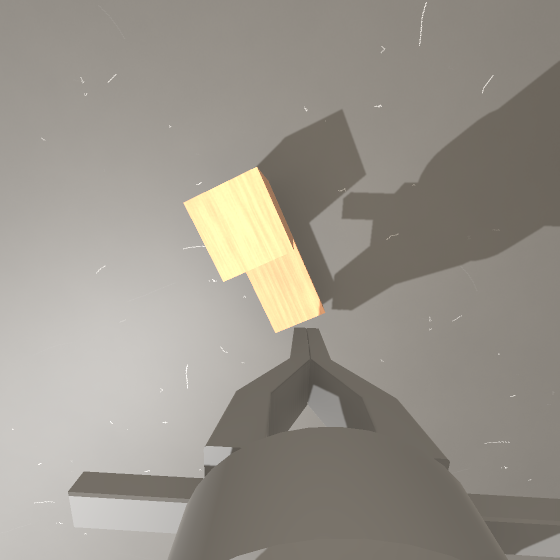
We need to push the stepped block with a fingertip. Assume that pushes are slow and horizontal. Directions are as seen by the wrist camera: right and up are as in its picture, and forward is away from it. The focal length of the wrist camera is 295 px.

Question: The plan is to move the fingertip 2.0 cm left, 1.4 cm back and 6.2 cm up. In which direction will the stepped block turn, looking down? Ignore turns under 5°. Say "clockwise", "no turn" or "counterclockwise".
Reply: counterclockwise

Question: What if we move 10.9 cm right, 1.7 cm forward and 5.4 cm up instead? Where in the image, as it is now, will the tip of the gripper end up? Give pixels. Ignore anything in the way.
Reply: [502, 240]

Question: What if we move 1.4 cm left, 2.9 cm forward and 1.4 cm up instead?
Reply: [277, 312]
